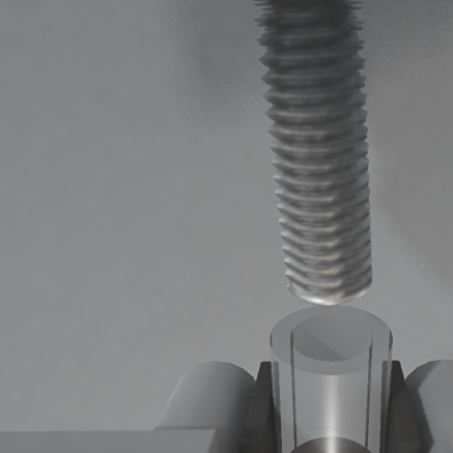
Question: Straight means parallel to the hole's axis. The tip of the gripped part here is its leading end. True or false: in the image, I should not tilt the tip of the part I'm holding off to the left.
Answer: False

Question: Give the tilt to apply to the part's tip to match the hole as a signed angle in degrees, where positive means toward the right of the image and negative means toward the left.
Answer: -4°

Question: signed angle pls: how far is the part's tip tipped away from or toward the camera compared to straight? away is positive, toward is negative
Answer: +2°

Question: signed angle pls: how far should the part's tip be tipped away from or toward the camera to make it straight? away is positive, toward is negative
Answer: -2°

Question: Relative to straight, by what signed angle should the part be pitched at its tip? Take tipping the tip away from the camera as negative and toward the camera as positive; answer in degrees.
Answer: +2°

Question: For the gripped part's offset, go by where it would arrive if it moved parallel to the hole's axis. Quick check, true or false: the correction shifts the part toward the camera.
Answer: False

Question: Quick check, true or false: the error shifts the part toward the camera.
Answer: True
